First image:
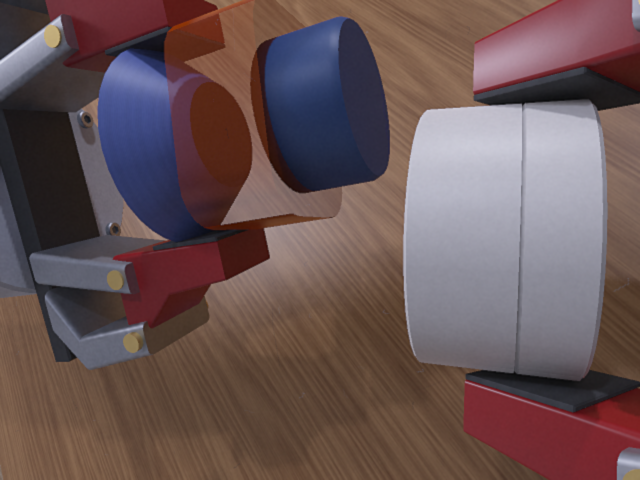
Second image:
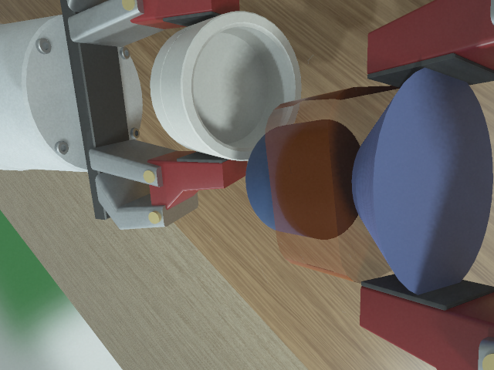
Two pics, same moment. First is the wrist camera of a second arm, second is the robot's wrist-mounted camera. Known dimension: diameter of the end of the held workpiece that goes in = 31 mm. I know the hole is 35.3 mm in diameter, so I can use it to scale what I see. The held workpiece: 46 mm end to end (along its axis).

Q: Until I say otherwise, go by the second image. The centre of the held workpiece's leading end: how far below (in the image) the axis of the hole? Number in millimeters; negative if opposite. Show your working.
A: Leading end at (286, 178), hole at (248, 89)
Gap along the axis ≈ 12.6 mm
Pushed straight in, it lands at (260, 172)
Its miss has a component of 80.5 px toward the bottom of the picture
Scale that way ≈ 3.26 px/mm
Offset = 80.5 / 3.26 = 24.7 mm
So: 24.7
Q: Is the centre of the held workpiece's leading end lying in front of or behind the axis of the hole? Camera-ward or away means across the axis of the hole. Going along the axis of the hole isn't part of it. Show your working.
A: The second image: leading end at (286, 178), hole at (248, 89)
The first image: leading end at (367, 99), hole at (427, 236)
Let g be the gap along the axis, d the offset away from the second image's camera, and s the offset downward in the second image
s ≈ 24.7 mm
In the second image it looks 10.2 mm out along the axis: 0.56 g + 0.81 d - 0.16 s = 10.2
In the first image it looks 11.9 mm out along the axis: 0.99 g - 0.15 d + 0.03 s = 11.9
Solving: g = 12.6 mm, d = 8.8 mm
So: Behind
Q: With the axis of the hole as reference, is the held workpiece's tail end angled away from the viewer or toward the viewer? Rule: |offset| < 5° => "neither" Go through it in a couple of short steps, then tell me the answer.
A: If it were straight, the held workpiece would be seen about 42° from end-on
It's seen about 42° from end-on
Its tail end leans 42 - 42 = 0°
So: neither
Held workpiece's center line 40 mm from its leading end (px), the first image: (198, 141)
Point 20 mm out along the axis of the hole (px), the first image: (321, 233)
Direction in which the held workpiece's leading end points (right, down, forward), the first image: [0.91, -0.12, -0.40]
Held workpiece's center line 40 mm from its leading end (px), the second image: (415, 181)
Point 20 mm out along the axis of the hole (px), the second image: (292, 87)
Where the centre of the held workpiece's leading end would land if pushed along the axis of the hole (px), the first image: (434, 94)
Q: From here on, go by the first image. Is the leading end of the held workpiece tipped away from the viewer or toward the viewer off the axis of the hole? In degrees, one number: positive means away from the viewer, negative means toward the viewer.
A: -1
